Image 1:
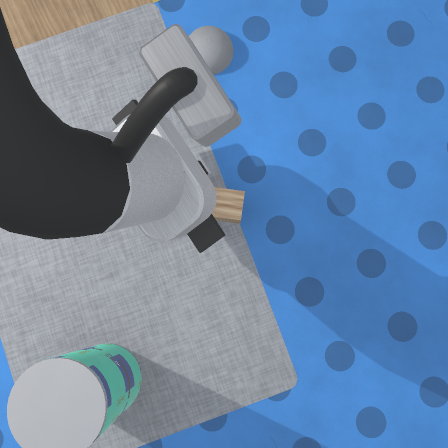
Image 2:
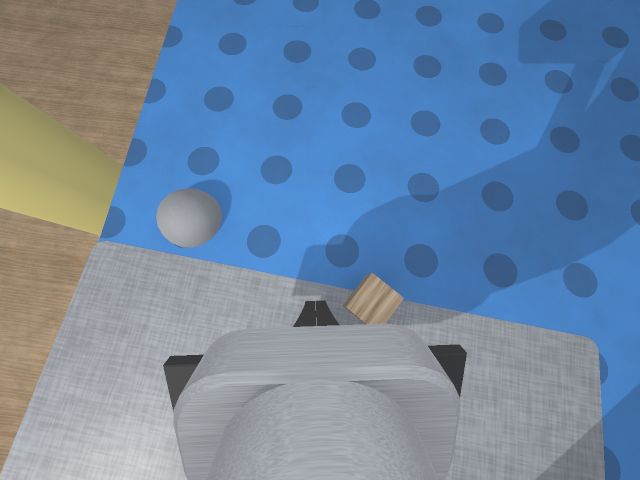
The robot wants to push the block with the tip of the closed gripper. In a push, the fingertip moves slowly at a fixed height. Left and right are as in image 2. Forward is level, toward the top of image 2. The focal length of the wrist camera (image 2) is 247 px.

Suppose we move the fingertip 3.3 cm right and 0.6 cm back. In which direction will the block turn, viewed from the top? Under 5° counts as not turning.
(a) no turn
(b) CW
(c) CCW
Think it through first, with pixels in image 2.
The push goes from (315, 310) to (370, 321).
In image 2, it goes mostly right.
The center of mass is at (371, 302).
The push's line passes below the center of mass.
Pushing right, below the center of mass, turns it counterclockwise.
Answer: c

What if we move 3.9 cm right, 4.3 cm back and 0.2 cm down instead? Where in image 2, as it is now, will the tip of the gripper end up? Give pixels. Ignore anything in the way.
(382, 387)

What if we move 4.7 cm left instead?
(237, 310)

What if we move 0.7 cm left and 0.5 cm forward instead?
(304, 301)

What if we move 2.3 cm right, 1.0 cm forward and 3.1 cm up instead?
(362, 293)
